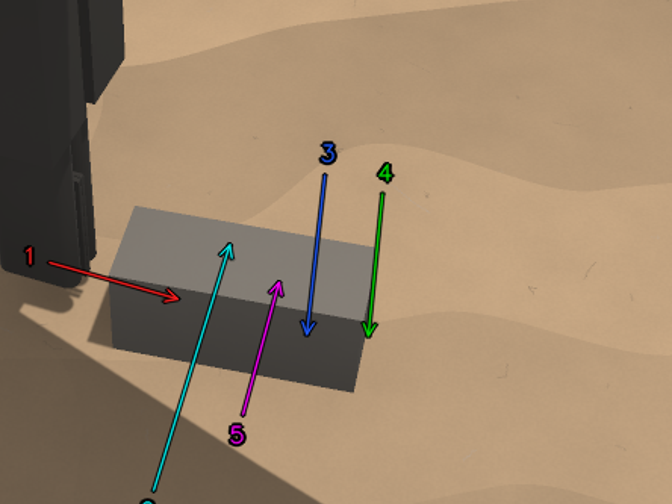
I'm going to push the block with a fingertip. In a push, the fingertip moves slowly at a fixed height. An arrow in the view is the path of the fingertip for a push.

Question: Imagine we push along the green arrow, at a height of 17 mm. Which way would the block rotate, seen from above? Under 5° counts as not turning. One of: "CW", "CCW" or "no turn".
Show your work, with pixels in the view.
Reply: The push goes from (382, 193) to (368, 335).
In the view, it goes mostly down.
The center of mass is at (243, 299). Projected to the push's height, it's at (244, 284).
The push's line passes right of the center of mass.
Pushing down, right of the center of mass, turns it clockwise.
Answer: CW
